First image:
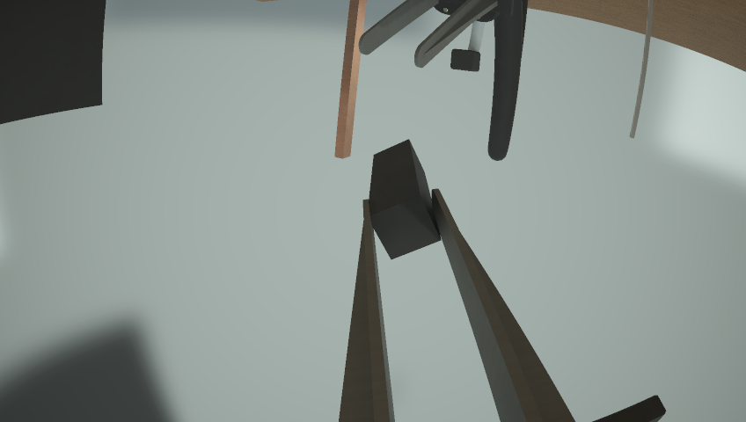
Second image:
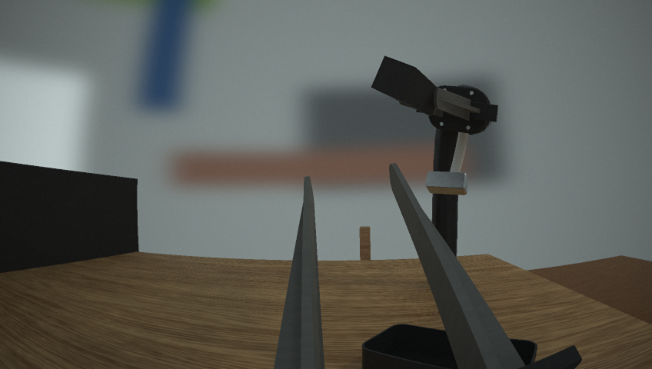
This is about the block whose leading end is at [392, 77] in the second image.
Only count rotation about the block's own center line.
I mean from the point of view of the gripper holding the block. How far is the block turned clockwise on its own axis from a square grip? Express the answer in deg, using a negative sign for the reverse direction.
-17.9
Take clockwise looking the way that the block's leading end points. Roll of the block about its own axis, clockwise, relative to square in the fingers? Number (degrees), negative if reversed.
-17.9
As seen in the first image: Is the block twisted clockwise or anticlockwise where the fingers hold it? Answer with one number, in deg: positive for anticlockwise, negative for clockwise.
17.9
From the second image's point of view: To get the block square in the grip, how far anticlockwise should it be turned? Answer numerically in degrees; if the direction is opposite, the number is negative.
17.9
